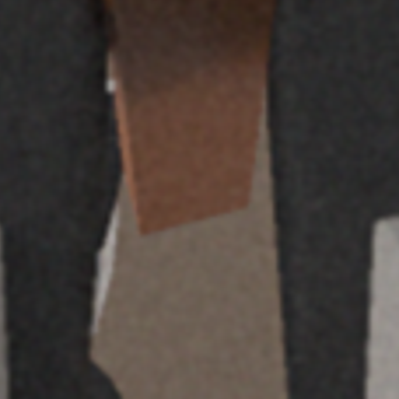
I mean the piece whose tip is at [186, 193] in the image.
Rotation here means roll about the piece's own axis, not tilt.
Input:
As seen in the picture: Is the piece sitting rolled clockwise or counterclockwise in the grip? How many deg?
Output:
15° counterclockwise
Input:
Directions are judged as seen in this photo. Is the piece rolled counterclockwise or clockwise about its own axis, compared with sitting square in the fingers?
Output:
Counterclockwise
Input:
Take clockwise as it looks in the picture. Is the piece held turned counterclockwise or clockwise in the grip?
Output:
Counterclockwise
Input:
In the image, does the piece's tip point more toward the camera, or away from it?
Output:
Away
